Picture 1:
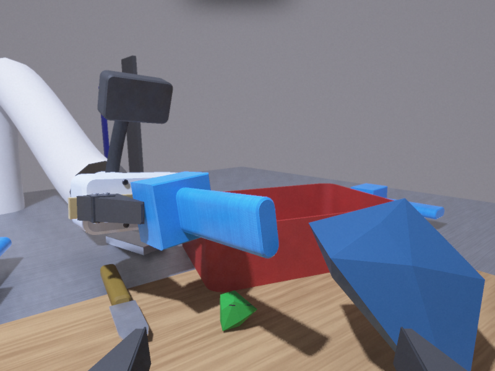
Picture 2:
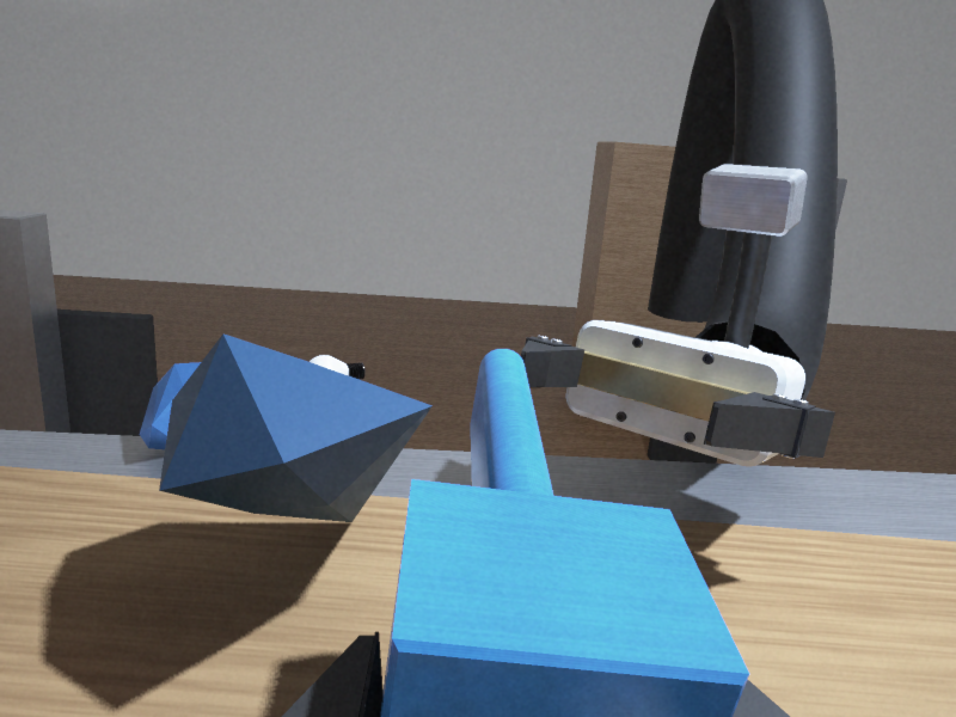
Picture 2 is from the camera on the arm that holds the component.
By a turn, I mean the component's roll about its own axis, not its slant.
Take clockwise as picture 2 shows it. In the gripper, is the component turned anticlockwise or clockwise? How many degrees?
9° clockwise

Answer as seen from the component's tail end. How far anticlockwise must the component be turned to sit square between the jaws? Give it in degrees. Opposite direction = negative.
9

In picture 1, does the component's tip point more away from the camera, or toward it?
Toward

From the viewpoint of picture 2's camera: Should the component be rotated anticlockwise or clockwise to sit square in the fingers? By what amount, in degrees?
9° anticlockwise

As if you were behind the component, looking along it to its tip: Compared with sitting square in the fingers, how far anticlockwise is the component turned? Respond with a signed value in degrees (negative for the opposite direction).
-9
